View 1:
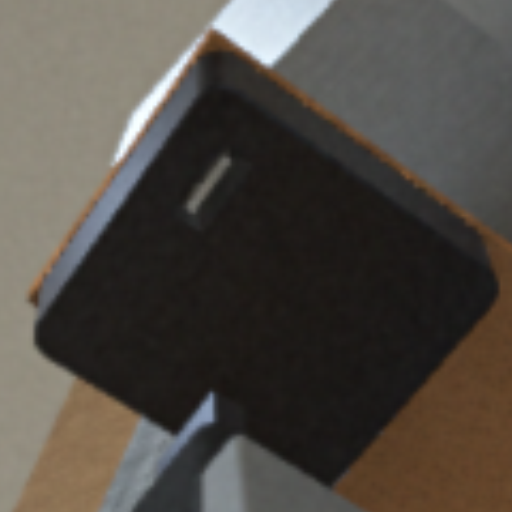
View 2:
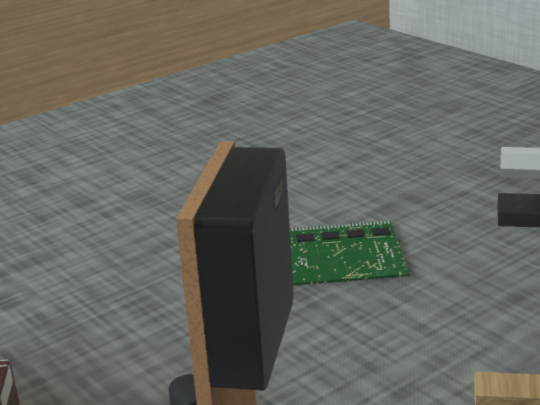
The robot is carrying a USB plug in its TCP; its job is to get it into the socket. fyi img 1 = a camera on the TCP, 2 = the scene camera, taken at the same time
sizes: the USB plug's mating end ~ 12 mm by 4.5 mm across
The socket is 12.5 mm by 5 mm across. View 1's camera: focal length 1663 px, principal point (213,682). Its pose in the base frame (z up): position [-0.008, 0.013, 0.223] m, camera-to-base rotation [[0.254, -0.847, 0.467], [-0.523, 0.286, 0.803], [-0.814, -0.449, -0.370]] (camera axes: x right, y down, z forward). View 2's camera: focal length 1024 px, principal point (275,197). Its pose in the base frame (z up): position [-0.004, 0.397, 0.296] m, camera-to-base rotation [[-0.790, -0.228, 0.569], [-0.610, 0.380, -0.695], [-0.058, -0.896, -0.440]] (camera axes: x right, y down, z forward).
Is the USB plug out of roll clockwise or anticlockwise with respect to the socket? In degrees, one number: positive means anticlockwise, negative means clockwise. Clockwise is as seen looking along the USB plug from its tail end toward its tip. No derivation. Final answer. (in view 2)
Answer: 0.0
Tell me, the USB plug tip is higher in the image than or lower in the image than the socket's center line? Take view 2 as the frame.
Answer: lower
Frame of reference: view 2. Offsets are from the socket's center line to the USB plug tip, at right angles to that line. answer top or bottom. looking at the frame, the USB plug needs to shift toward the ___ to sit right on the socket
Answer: top
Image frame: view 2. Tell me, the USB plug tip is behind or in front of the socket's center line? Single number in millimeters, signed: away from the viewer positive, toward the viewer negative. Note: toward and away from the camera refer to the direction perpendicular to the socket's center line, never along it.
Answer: -4.4
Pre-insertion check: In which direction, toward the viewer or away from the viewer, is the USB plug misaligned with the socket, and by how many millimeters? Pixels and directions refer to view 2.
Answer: Toward the viewer, 4.4 mm
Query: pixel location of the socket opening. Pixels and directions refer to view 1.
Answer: (213,190)
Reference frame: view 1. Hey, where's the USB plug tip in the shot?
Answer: (200,436)
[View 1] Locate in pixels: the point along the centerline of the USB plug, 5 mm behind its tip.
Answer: (200,458)
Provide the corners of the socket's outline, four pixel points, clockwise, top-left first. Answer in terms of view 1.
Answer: (224,145), (252,165), (202,233), (174,214)
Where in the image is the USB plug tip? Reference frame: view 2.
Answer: (497,209)
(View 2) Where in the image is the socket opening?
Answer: (278,192)
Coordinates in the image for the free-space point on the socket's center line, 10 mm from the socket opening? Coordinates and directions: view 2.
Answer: (312,193)
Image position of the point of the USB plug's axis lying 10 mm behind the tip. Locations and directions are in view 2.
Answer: (534,210)
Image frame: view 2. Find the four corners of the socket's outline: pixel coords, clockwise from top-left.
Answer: (282,175), (283,190), (275,209), (274,194)
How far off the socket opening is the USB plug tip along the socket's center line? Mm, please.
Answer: 62.7 mm
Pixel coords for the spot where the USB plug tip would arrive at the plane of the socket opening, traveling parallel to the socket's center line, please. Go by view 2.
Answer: (275,202)
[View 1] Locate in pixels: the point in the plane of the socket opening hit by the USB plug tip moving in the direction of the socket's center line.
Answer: (196,221)
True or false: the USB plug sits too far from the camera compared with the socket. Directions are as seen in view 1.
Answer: True
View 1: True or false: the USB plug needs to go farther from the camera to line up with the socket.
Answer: False
